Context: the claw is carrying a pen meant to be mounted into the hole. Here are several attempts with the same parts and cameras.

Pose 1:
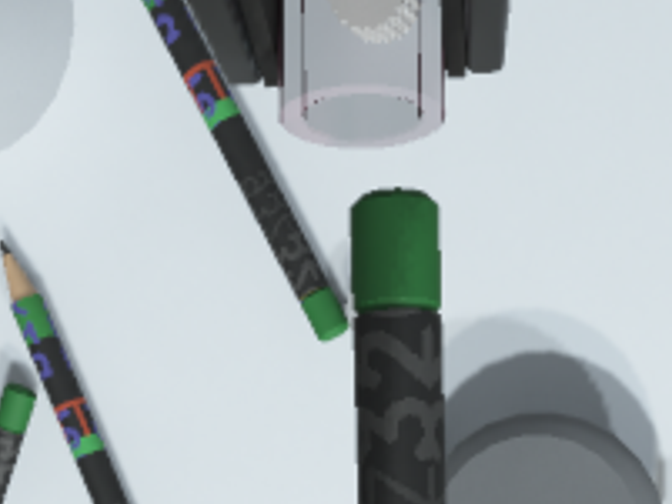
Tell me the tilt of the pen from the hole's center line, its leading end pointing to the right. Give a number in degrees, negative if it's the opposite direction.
-1

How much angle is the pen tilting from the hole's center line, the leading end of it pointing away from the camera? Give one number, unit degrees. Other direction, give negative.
-3

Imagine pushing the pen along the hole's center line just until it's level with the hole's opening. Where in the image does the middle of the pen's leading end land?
(392, 100)

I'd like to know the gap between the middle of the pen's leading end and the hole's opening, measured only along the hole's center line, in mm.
8.9 mm

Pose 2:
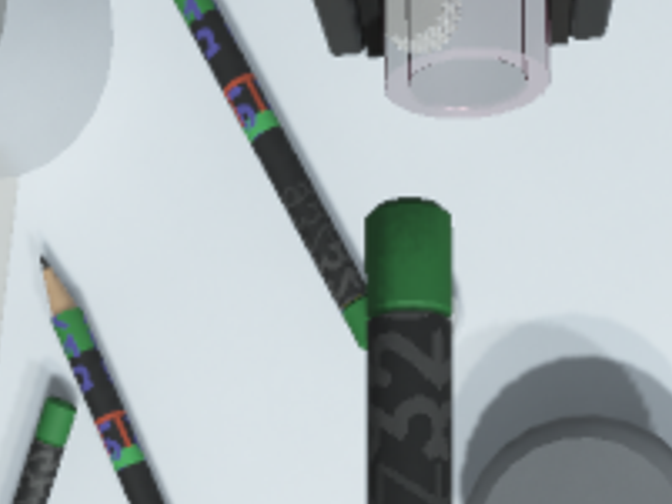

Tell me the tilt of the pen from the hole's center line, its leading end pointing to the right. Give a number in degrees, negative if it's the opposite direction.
1

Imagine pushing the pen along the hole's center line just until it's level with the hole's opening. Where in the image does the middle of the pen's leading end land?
(405, 86)

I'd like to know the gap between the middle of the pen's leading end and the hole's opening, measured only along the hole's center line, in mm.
11.8 mm
